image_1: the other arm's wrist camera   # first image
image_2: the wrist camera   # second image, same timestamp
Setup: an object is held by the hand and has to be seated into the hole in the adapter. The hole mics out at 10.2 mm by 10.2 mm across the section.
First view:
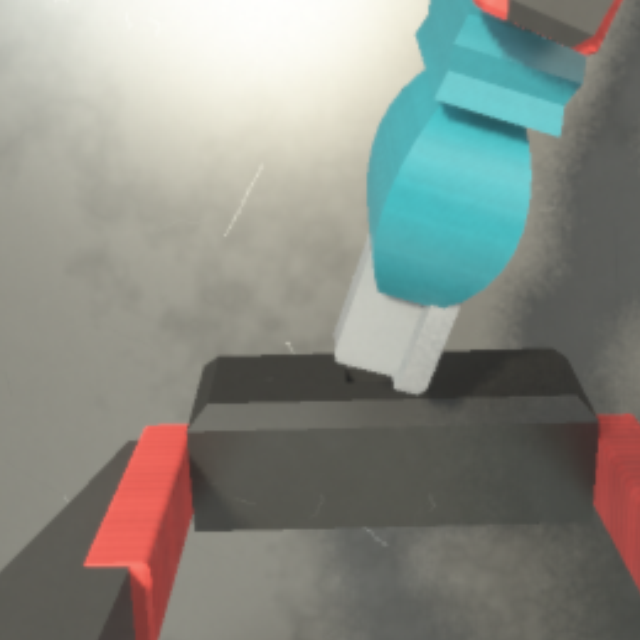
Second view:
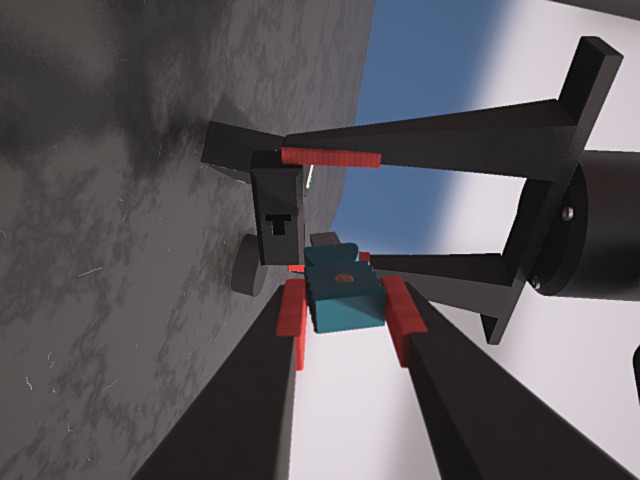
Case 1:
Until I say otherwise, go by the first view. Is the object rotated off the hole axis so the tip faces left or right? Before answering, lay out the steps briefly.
Tip at (375, 362)
30 mm back along its center line: (474, 99)
If it were straight, that would be at (372, 76)
The difference has a component of 101.2 px right
At about 10.56 px/mm, that's 101.2 / 10.56 = 9.6 mm
Its tail end leans asin(9.6 / 30) = 19° that way, so its tip points left
=> Left
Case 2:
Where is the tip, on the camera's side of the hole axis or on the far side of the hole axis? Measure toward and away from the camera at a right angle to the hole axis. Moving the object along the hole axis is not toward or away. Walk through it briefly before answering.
The first view: tip at (375, 362), hole at (387, 372)
The second view: tip at (322, 243), hole at (278, 225)
Let g be the gap along the axis, d the offset away from the first view's camera, and s the offset to the right in the first view
s ≈ -1.4 mm
In the first view it looks 1.1 mm out along the axis: 0.92 g + 0.4 d = 1.1
In the second view it looks 17.7 mm across the axis (right is positive): -1.0 d - 0.09 s = 17.7
Solving: g = 8.8 mm, d = -17.6 mm
=> Camera's side
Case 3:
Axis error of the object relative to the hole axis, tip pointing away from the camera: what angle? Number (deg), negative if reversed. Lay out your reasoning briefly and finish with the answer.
If it were straight, the object would be seen about 67° from end-on
It's seen about 61° from end-on
Its tail end leans 67 - 61 = 6° towards the camera, so its tip points away from the camera
=> 6
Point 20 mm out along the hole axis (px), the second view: (274, 258)
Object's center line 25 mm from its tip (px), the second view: (333, 270)
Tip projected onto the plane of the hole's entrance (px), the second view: (322, 229)
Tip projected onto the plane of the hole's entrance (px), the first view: (375, 438)
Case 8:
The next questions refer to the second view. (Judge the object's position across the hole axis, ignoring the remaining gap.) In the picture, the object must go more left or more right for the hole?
More left
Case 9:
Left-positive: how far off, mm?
-17.7 mm
